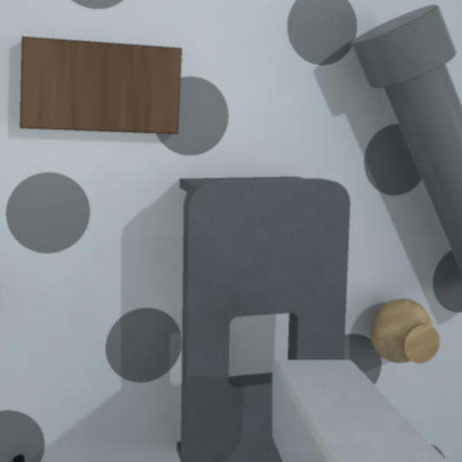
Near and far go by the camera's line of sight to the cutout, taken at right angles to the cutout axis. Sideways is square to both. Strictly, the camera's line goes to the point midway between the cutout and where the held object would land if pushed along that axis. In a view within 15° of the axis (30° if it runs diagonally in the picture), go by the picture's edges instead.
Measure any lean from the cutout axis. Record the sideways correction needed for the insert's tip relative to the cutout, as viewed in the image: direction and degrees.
Left, 5°
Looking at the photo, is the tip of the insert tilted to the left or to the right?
To the right.
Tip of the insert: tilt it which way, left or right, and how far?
5° to the left
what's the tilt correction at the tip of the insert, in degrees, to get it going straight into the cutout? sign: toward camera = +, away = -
+10°
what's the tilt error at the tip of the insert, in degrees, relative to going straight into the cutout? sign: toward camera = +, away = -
-10°
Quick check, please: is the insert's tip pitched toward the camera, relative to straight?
No
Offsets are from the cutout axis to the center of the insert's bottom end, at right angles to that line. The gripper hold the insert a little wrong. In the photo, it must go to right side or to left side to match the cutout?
Left side
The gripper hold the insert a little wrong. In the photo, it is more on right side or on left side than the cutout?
Right side
